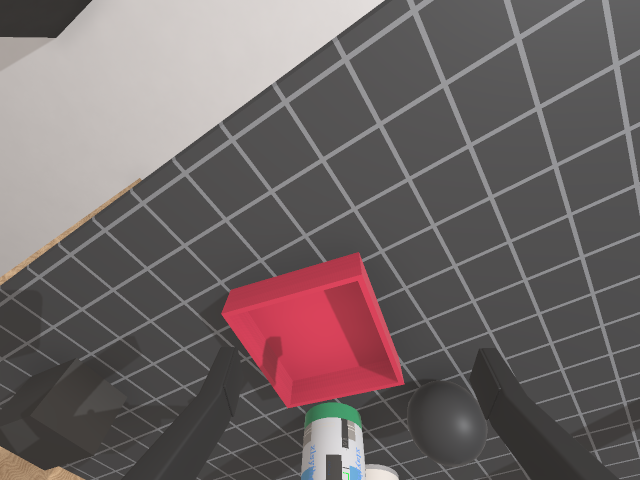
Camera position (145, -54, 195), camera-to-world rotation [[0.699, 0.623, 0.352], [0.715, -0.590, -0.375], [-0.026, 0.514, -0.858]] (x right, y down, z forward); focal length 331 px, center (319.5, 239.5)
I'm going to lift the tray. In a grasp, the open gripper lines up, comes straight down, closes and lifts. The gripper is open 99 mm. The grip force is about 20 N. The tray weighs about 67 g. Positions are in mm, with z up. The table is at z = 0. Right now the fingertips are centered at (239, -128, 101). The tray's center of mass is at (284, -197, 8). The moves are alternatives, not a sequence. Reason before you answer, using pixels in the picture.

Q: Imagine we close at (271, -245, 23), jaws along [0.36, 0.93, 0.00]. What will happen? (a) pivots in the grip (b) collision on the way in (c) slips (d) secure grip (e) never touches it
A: Open fingertips: (212, 381) and (321, 352)
Their height above the table: 23 mm
Way in: clear.
The fingers overlap it by 3 mm from their tips.
Width at the pads: 4 mm
Once gripped, the pads press on it head-on.
Weight: about 67 g
Center of mass: (319, 333), 50 mm horizontally from the middle of where it's gripped
The pads can hold that.
Answer: d

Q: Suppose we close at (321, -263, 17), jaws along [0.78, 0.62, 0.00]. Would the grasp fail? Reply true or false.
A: Open fingertips: (239, 393) and (350, 404)
Their height above the table: 17 mm
Way in: clear.
The fingers overlap it by 9 mm from their tips.
They meet a corner or a slope.
That's too steep for friction to hold.
Answer: true

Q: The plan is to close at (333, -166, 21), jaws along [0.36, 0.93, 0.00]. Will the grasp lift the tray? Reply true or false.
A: Open fingertips: (332, 374) and (455, 343)
Their height above the table: 21 mm
Way in: clear.
The fingers overlap it by 5 mm from their tips.
Width at the pads: 4 mm
Once gripped, the pads press on it head-on.
Weight: about 67 g
Center of mass: (319, 333), 59 mm horizontally from the middle of where it's gripped
The pads can hold that.
Answer: true

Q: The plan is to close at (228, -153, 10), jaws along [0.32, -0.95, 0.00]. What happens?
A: Open fingertips: (280, 309) and (344, 202)
Their height above the table: 10 mm
Way in: clear.
The fingers overlap it by 16 mm from their tips.
Width at the pads: 22 mm
Once gripped, the pads press on it head-on.
Weight: about 67 g
Center of mass: (319, 333), 56 mm horizontally from the middle of where it's gripped
The pads can hold that.
Answer: It's held firmly, and lifts cleanly.

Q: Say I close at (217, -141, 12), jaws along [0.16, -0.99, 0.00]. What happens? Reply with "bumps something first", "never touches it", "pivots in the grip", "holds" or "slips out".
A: Open fingertips: (268, 289) and (358, 184)
Their height above the table: 12 mm
Way in: a finger hits the tray at (269, 305).
Answer: bumps something first
